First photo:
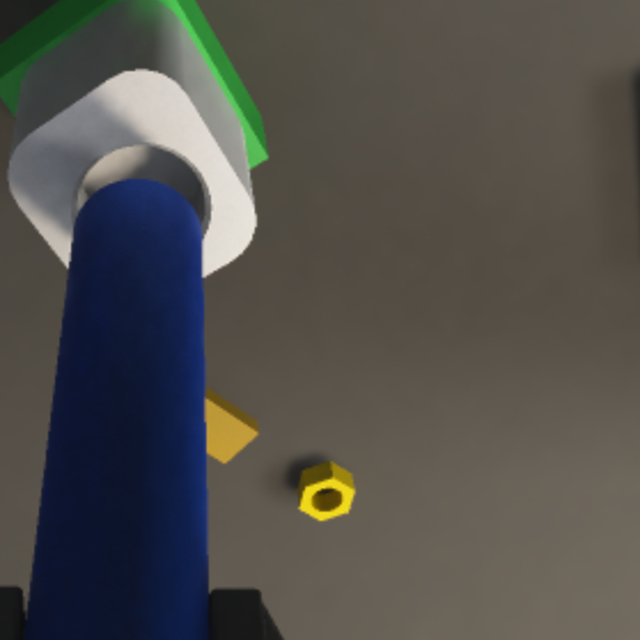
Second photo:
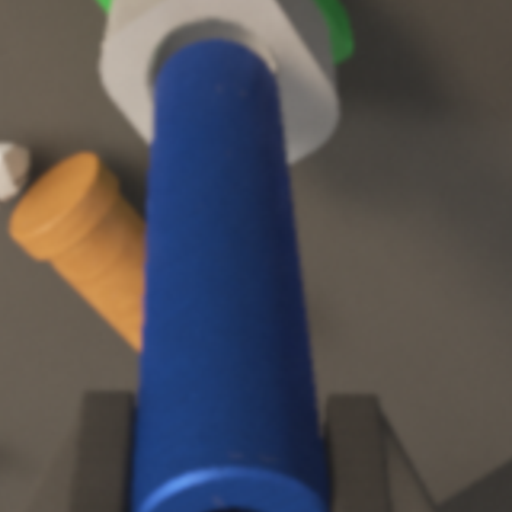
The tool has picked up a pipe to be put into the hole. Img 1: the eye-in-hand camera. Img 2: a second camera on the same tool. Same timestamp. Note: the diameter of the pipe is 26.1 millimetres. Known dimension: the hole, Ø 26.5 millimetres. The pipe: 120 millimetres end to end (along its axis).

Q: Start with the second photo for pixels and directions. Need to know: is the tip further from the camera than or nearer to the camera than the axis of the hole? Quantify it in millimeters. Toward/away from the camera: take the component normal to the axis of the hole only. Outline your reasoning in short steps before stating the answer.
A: The second photo: tip at [217, 100], hole at [214, 82]
The first photo: tip at [137, 240], hole at [141, 211]
Let g be the gap along the axis, d the offset away from the second photo's camera, and s the offset to the right in the second photo
s ≈ 0.8 mm
In the second photo it looks 3.4 mm out along the axis: 0.46 g + 0.89 d = 3.4
In the first photo it looks 5.4 mm out along the axis: 0.48 g - 0.88 d - 0.06 s = 5.4
Solving: g = 9.4 mm, d = -1.1 mm
=> 1.1 mm nearer

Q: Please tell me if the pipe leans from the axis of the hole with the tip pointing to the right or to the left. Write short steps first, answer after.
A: Tip at [217, 100]
50 mm back along its center line: [221, 236]
If it were straight, that would be at [212, 240]
The difference has a component of 9.3 px to the right
At about 5.77 px/mm, that's 9.3 / 5.77 = 1.6 mm
Its back end leans asin(1.6 / 50) = 2° that way, so its tip points to the left
=> left

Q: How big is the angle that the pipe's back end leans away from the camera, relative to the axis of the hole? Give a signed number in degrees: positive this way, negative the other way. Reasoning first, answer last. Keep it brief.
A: If it were straight, the pipe would be seen about 28° from end-on
It's seen about 27° from end-on
Its back end leans 28 - 27 = 1° nearer to the camera, so its tip points further from the camera
=> -1
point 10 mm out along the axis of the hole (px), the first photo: [141, 237]
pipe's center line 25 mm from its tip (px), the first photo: [133, 313]
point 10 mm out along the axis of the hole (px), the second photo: [213, 105]
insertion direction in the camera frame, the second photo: [-0.01, -0.70, 0.71]
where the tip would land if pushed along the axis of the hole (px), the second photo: [217, 78]
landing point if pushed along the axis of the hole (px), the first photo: [137, 216]

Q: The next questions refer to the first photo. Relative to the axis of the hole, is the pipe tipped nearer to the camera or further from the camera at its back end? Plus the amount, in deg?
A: 1° further
